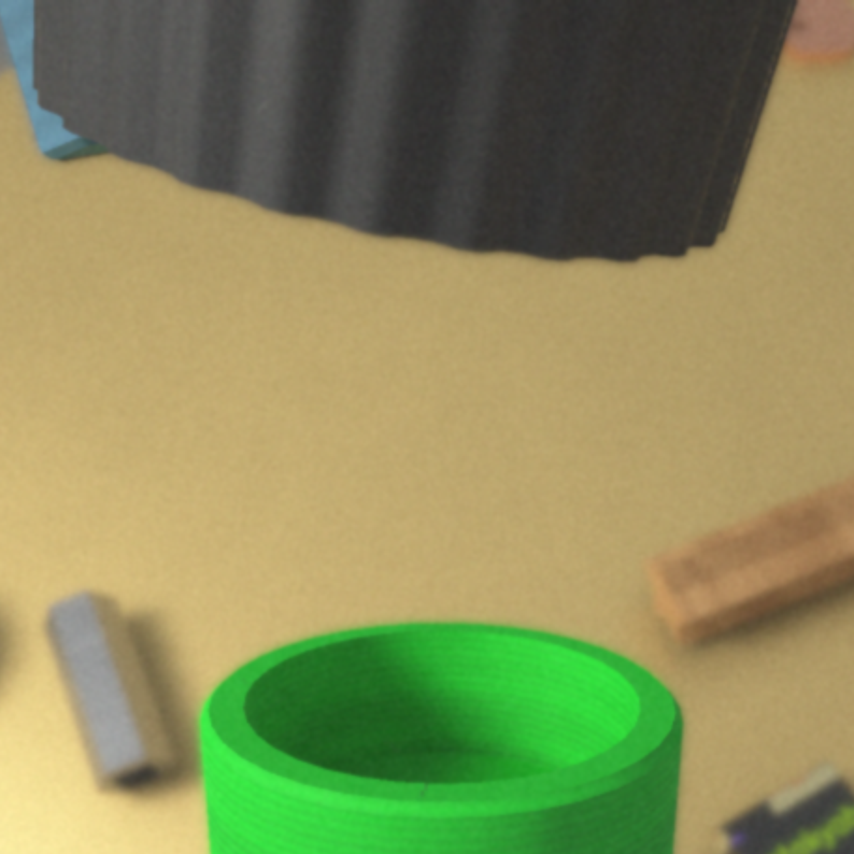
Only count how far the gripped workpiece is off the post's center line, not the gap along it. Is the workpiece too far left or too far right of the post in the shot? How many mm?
Left, 2.8 mm

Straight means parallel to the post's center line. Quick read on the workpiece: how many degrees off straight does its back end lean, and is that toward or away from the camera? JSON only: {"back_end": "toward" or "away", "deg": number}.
{"back_end": "toward", "deg": 13}

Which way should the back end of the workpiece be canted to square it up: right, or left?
It should be canted left.
